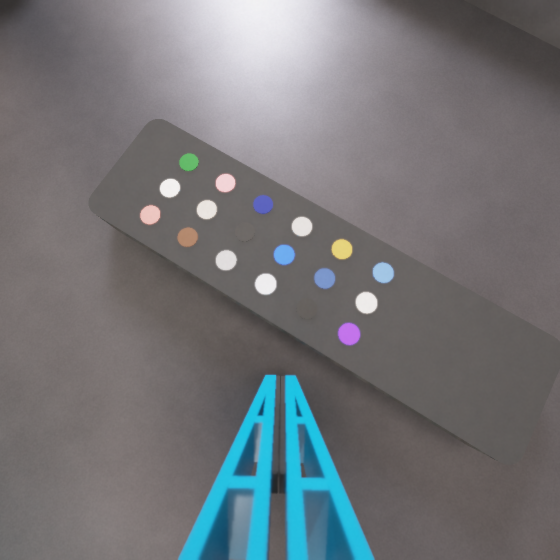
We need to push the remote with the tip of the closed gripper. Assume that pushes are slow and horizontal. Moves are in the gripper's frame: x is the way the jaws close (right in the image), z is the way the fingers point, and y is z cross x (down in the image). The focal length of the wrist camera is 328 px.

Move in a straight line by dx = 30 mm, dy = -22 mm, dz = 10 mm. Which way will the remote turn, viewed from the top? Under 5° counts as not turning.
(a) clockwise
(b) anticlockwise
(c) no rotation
b
